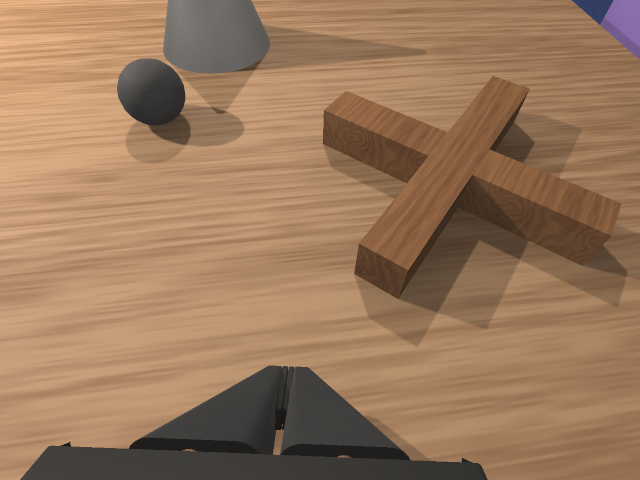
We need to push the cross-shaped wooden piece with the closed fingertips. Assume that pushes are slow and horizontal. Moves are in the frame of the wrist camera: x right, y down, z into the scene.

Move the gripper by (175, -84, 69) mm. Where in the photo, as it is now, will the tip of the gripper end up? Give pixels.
(625, 176)

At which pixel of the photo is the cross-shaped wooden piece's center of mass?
(452, 169)

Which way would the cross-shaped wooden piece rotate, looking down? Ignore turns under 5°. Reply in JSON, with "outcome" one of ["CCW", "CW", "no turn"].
{"outcome": "CCW"}
